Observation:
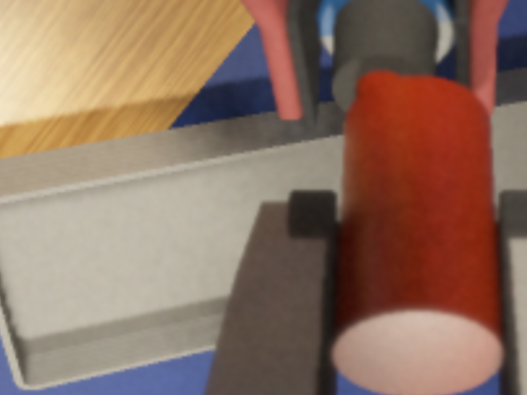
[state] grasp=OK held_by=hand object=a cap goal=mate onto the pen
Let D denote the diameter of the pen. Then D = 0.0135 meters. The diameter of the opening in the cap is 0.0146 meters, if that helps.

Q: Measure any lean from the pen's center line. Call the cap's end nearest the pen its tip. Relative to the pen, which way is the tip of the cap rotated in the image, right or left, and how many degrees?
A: Left, 2 degrees
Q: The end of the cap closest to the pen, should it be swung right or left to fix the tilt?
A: It should be swung right.
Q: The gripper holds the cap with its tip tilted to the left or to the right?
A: The tip is tilted to the left.
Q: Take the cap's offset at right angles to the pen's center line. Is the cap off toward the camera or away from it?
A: toward
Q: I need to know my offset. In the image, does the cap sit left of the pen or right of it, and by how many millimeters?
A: Right of it, 4.3 mm
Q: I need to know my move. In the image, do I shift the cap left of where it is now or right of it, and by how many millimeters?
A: Left of it, 4.3 mm
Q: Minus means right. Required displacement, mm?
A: 4.3 mm
